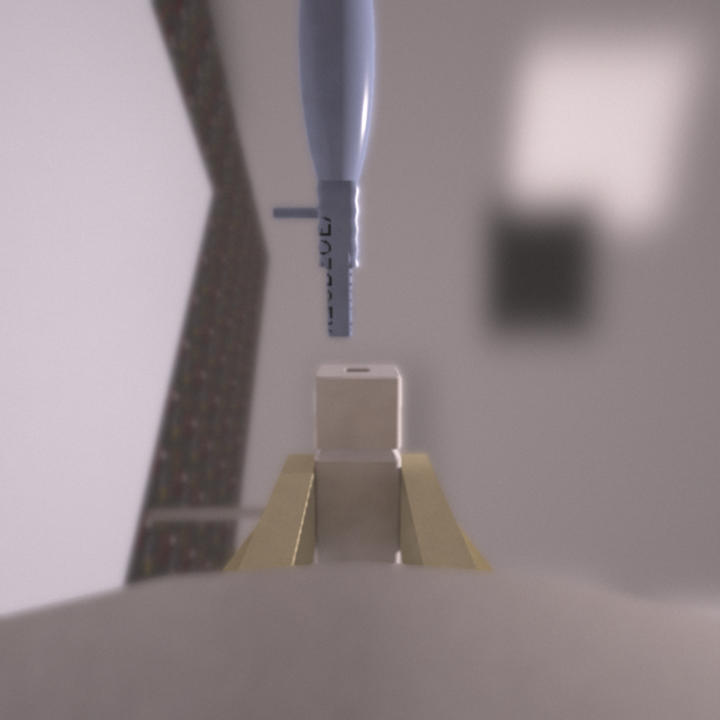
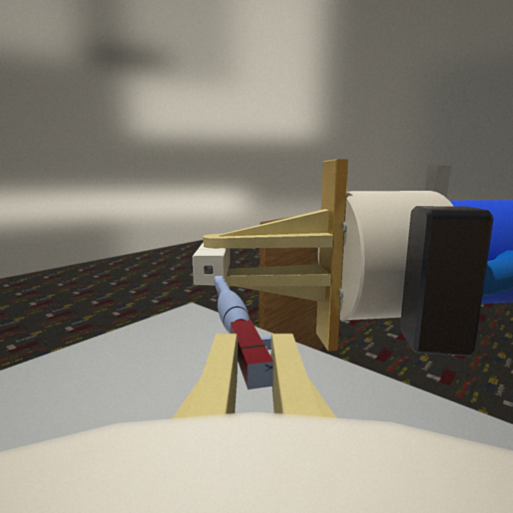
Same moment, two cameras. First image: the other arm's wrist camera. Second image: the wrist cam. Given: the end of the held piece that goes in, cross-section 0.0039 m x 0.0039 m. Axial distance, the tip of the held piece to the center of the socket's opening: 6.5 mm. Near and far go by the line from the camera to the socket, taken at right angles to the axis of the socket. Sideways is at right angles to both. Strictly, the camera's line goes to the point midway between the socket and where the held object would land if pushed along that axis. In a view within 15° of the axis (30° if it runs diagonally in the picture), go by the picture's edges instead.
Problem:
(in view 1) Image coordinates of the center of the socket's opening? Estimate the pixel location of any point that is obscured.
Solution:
(357, 369)
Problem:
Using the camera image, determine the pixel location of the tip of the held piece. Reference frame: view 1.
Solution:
(340, 334)
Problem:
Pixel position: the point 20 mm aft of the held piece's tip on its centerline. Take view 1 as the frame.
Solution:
(338, 201)
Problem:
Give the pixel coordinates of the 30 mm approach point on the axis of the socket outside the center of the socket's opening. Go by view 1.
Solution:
(357, 187)
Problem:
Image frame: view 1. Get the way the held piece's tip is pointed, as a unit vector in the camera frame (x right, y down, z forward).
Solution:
[0.00, 0.94, 0.35]
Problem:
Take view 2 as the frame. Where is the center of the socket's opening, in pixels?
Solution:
(208, 270)
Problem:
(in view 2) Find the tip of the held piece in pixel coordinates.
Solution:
(218, 280)
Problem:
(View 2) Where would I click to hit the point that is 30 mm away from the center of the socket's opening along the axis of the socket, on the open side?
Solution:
(198, 291)
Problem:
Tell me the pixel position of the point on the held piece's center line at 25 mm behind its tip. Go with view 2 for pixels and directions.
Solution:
(226, 299)
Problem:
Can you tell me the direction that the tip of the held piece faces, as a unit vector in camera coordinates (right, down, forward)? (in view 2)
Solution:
[-0.22, -0.21, 0.95]
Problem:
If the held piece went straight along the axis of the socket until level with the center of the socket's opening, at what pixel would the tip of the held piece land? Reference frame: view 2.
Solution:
(219, 276)
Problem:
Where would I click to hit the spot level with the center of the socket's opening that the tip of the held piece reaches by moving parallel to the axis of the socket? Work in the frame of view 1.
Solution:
(340, 374)
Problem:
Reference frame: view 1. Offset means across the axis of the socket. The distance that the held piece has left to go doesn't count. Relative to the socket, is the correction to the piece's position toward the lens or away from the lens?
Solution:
Away from the lens
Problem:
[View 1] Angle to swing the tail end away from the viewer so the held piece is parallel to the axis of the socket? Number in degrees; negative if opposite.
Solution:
+13
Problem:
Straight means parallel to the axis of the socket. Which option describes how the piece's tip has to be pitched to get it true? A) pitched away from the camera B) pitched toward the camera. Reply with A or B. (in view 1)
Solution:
B
